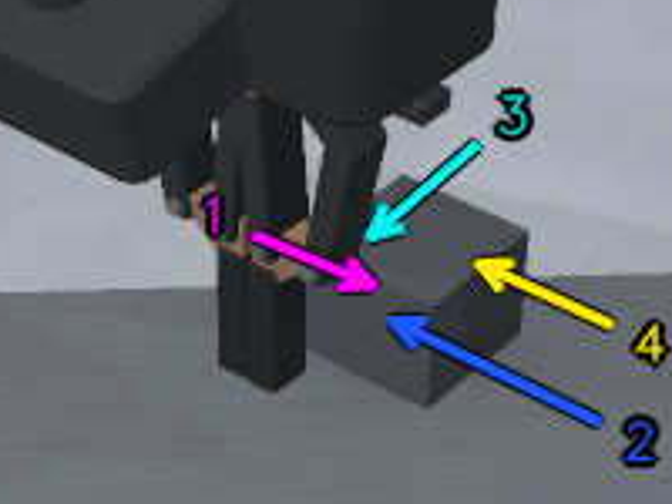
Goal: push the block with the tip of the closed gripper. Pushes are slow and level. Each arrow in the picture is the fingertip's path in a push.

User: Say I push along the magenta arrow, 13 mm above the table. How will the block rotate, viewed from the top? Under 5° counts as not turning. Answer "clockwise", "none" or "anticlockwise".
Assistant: none

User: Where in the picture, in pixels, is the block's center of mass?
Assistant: (414, 289)

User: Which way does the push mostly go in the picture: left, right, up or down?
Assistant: right
